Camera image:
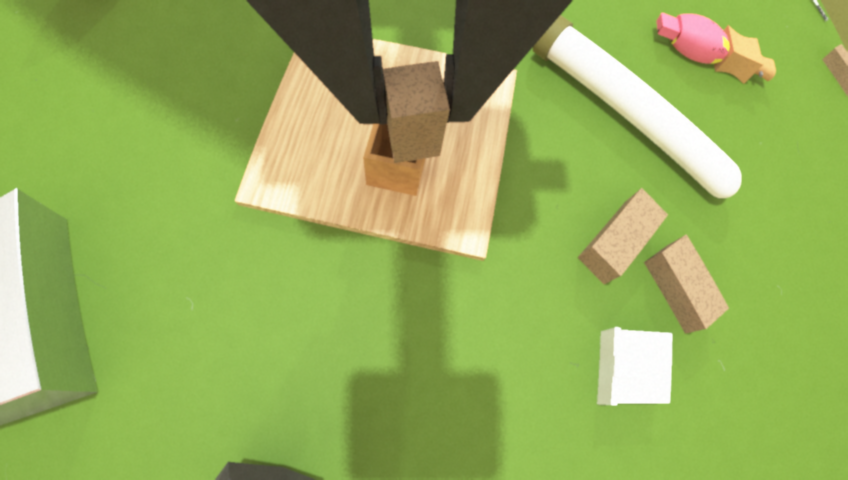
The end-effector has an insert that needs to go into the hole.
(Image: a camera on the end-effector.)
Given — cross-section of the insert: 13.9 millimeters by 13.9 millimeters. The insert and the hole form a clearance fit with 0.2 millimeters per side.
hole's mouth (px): [398, 138]
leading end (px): [413, 138]
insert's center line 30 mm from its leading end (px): [415, 92]
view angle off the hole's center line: 29 degrees
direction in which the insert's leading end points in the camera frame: [-0.04, 0.18, 0.98]
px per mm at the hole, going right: 3.2
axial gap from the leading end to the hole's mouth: 2.7 mm
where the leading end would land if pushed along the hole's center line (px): [412, 142]
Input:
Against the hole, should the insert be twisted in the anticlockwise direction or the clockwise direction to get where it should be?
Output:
clockwise
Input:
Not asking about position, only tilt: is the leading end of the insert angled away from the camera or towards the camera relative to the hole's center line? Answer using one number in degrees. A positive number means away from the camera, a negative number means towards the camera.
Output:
7
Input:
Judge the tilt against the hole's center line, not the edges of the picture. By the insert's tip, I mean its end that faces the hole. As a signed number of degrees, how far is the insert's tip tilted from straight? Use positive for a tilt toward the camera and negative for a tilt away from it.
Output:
-7°
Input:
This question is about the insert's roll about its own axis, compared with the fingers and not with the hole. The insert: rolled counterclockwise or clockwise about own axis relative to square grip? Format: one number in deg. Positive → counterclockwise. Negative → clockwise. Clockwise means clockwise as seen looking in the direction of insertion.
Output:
9
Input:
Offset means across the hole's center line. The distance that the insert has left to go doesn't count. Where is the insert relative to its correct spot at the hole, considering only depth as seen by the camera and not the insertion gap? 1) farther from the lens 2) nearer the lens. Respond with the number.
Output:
2
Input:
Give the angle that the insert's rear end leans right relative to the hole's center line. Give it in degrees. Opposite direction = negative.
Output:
-1
